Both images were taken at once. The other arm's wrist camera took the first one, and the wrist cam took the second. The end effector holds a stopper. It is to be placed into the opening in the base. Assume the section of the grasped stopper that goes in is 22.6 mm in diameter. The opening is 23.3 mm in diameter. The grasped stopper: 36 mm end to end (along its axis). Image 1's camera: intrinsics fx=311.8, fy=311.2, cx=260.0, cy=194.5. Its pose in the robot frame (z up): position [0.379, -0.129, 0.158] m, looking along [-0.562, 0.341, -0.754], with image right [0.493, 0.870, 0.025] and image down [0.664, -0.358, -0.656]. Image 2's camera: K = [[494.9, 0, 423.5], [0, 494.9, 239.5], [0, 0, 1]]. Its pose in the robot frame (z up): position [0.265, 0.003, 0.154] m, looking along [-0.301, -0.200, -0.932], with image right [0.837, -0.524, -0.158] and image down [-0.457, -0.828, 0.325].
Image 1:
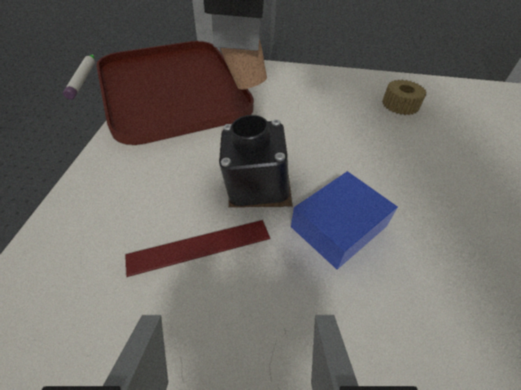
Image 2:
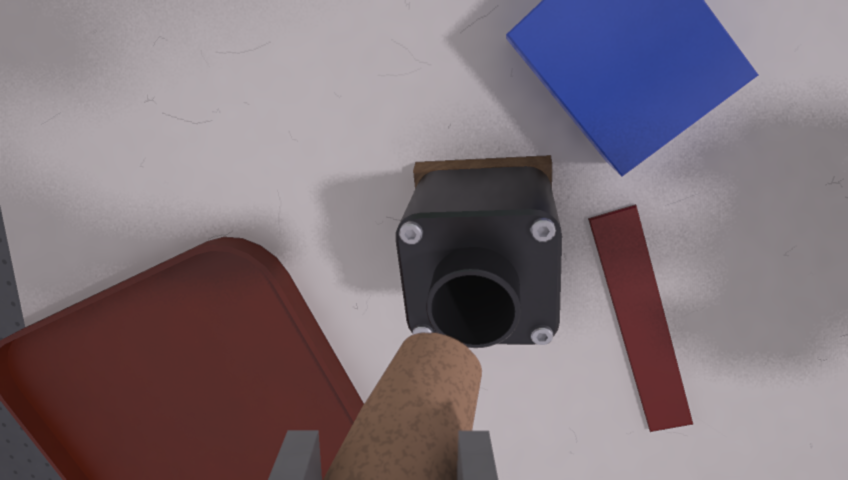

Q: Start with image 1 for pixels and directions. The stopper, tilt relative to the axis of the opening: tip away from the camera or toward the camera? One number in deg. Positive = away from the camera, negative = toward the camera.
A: -13
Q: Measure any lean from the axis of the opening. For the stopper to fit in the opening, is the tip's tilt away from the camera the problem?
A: No
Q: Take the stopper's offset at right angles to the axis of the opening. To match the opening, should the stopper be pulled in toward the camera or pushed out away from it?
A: Pulled in
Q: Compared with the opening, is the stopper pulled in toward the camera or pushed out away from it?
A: Pushed out
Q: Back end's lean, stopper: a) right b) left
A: b
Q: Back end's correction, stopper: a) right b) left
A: a
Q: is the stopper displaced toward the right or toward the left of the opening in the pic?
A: toward the right
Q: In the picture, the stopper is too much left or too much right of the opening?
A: Too much right
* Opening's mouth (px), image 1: x=249, y=125
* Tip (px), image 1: x=252, y=82
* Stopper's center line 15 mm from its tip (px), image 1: x=244, y=57
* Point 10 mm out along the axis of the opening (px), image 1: x=247, y=113
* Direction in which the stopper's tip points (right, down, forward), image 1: [0.29, 0.76, 0.58]
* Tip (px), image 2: x=440, y=362
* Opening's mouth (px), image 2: x=472, y=311
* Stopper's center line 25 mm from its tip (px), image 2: x=400, y=466
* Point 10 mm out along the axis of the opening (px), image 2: x=470, y=333
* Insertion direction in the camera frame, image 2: [0.15, -0.44, 0.89]
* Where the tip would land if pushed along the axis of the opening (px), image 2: x=452, y=294
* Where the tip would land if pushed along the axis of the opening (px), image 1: x=257, y=120
